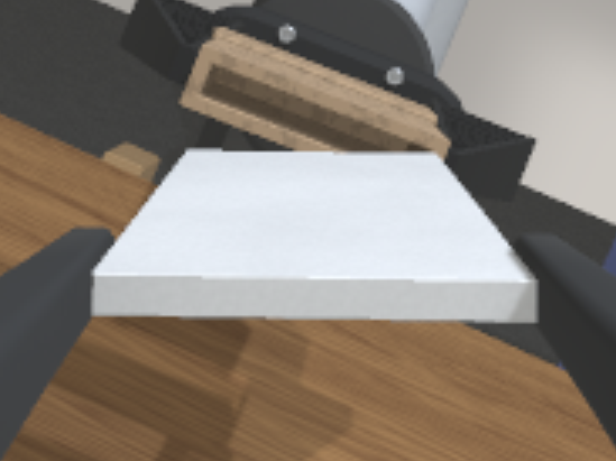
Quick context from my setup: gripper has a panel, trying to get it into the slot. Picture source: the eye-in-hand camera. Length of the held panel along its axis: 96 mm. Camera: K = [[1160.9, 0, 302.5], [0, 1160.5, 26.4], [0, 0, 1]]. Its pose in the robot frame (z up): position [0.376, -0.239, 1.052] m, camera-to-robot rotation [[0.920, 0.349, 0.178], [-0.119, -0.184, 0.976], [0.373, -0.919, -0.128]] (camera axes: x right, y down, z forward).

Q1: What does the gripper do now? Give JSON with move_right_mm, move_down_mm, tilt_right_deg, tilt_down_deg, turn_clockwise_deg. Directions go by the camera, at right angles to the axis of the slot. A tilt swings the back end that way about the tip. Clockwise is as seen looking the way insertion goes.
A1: {"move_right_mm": 0.8, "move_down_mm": -5.0, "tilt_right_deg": 0, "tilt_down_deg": 0, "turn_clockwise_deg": 21}
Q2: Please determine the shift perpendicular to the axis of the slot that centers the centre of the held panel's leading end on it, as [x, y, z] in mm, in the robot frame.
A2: [-1.1, 0.7, 4.9]
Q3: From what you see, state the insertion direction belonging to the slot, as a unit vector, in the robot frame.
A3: [0.17, 0.98, -0.10]
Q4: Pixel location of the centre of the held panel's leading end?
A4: (311, 163)
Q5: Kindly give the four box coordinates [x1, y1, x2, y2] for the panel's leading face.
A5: [187, 149, 436, 177]
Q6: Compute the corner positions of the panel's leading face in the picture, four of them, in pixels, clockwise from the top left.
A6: (187, 149), (436, 153), (435, 177), (187, 174)
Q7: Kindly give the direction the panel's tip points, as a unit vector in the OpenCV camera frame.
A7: [0.01, -0.03, 1.00]
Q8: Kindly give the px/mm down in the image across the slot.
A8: 4.8
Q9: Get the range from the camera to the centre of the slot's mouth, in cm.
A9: 24.1 cm
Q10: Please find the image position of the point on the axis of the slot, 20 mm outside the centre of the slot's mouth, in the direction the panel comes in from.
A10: (315, 135)
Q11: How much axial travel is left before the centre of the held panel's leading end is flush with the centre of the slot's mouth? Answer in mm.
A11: Unclear when looking along the axis: roughly 18 to 43 mm. A side view would settle it.
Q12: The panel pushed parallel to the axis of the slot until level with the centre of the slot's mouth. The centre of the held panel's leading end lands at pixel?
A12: (311, 147)
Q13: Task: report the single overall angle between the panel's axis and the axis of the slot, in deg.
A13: 0 degrees
